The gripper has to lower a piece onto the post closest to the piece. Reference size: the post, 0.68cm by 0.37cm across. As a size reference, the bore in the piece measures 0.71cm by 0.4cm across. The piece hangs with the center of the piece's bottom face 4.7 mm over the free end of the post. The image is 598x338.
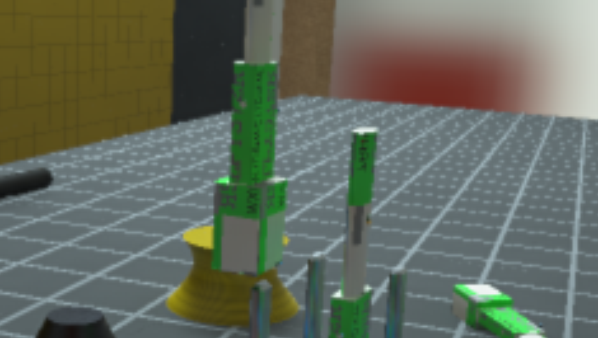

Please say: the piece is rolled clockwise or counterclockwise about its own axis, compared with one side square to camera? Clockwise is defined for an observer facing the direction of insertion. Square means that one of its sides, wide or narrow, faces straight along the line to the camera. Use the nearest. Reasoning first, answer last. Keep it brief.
Across its leading end, its midline runs from [225, 261] to [270, 269]
Square to the camera, that would run from [222, 264] to [272, 266]
So it's rolled about 26° clockwise
Final answer: Clockwise
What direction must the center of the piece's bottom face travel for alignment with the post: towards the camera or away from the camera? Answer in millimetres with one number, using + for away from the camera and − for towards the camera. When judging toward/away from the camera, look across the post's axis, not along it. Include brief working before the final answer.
Leading end at [247, 265], post at [261, 283]
Gap along the axis ≈ 4.7 mm
Pushed straight on, it lands at [246, 284]
Its miss has a component of 1.9 px towards the camera
Scale that way ≈ 1.22 px/mm
Offset = 1.9 / 1.22 = 1.6 mm
Final answer: +1.6
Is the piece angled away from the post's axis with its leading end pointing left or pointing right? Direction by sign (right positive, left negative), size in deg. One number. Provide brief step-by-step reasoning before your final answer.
Leading end at [247, 265]
50 mm back along its center line: [258, 48]
If it were straight, that would be at [258, 48]
The difference has a component of 0.0 px right
At about 4.53 px/mm, that's 0.0 / 4.53 = 0.0 mm
Its tail end leans asin(0.0 / 50) = 0° that way
Final answer: 0
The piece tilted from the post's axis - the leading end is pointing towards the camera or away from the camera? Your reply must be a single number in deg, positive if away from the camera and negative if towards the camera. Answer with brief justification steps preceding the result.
If it were straight, the piece would be seen about 74° from end-on
It's seen about 74° from end-on
Its tail end leans 74 - 74 = 0°
Final answer: 0
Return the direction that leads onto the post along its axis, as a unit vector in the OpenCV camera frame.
[-0.05, 0.97, 0.25]
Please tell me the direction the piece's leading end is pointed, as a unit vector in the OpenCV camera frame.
[-0.05, 0.97, 0.25]
